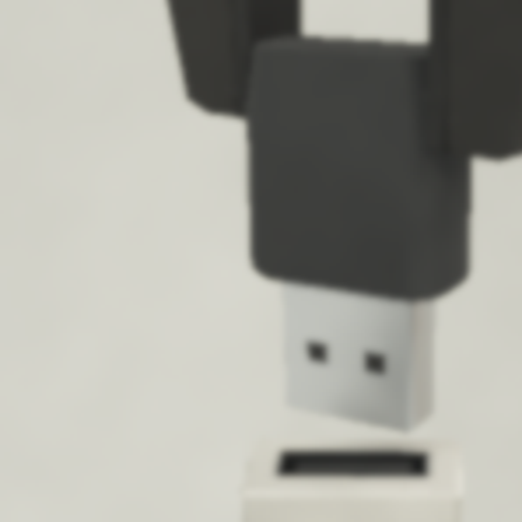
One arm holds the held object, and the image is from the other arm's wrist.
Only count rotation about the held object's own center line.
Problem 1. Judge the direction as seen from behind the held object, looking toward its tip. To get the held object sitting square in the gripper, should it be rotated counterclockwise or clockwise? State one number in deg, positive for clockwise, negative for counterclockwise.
13

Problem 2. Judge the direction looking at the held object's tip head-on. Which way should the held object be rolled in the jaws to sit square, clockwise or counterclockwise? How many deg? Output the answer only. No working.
counterclockwise, 13°
